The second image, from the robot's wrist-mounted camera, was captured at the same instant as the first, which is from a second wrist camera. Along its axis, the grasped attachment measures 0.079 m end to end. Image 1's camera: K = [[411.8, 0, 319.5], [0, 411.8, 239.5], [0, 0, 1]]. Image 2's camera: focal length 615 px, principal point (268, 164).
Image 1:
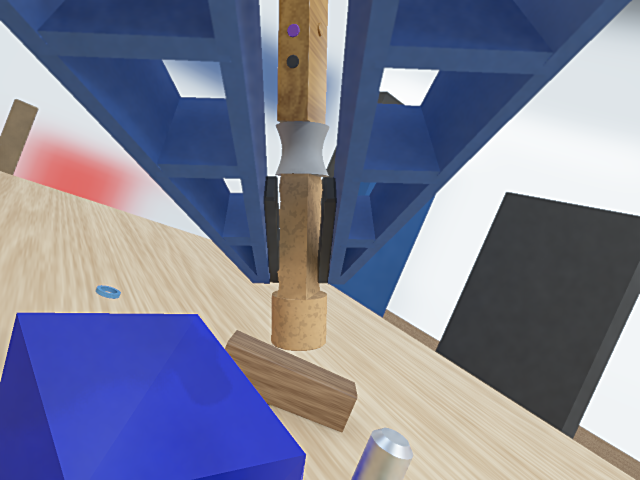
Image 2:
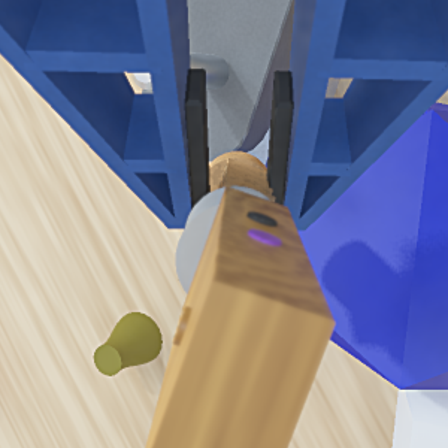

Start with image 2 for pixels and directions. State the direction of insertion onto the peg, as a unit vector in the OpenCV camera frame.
[0.33, -0.12, 0.94]
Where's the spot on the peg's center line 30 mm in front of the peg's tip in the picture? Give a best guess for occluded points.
(38, 62)
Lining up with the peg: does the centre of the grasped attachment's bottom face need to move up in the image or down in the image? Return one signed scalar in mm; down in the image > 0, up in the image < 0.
-23.7
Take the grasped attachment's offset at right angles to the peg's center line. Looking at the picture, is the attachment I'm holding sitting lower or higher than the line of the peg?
lower
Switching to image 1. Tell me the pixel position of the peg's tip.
(395, 436)
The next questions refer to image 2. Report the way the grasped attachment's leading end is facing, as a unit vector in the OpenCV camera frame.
[-0.05, -0.12, 0.99]
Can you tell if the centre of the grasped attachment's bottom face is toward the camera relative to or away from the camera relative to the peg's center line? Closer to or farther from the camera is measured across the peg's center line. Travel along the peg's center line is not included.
toward
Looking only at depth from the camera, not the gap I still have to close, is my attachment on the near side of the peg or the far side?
It's on the near side.
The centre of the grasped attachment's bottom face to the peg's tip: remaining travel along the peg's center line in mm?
3.6 mm
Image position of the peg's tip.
(145, 68)
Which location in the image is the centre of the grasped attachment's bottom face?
(236, 186)
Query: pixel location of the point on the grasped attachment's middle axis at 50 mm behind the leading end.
(234, 264)
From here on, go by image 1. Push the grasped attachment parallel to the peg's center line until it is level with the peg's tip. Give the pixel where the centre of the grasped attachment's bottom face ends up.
(292, 356)
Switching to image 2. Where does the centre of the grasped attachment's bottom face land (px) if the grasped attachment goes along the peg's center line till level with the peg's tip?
(244, 183)
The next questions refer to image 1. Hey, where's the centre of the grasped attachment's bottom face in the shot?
(298, 342)
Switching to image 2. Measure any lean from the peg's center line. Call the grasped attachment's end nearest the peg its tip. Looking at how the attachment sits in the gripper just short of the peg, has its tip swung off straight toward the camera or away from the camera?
Its tip has swung 21.6° away from the camera.
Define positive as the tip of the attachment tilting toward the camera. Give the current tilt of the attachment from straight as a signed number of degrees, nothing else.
-21.6
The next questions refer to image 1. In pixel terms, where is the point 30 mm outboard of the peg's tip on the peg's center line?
(461, 287)
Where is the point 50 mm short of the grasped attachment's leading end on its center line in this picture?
(302, 120)
